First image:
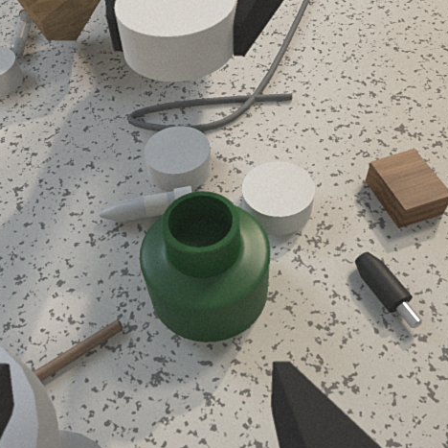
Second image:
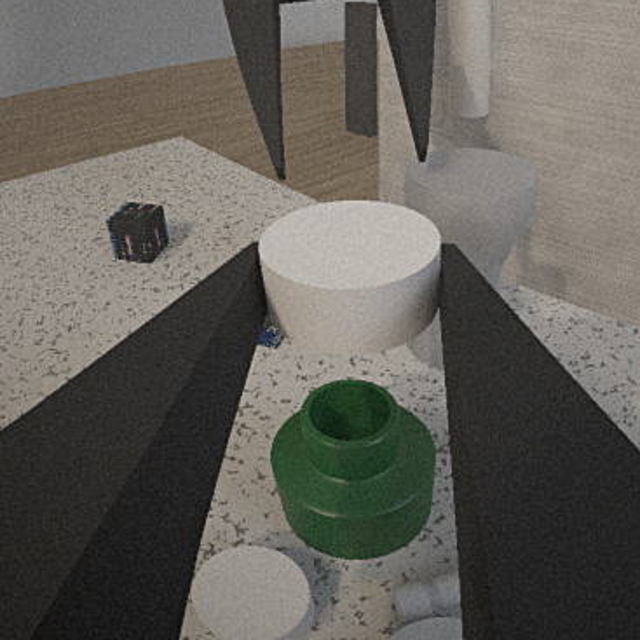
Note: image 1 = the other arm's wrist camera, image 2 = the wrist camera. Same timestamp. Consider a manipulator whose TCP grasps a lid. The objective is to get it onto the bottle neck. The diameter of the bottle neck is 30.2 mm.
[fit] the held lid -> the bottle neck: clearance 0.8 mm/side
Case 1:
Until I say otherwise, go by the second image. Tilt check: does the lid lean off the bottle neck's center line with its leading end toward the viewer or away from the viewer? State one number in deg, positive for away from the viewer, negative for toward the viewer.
0
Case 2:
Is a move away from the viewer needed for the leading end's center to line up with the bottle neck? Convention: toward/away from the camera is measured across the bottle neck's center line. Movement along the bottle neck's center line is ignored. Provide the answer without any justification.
yes
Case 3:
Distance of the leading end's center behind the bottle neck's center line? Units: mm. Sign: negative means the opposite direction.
-23
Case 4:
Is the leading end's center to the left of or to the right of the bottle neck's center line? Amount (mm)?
right, 3 mm
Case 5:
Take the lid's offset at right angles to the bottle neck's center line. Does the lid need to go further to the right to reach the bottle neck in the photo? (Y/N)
N
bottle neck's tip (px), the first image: (200, 220)
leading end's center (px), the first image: (179, 46)
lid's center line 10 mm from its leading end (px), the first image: (176, 16)
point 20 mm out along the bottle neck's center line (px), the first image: (195, 185)
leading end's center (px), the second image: (353, 301)
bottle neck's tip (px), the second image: (349, 410)
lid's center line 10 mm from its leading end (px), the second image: (350, 260)
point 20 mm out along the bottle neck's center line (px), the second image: (345, 364)
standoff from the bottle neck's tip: 59 mm
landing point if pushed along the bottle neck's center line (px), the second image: (363, 469)
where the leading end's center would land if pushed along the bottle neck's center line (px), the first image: (195, 174)
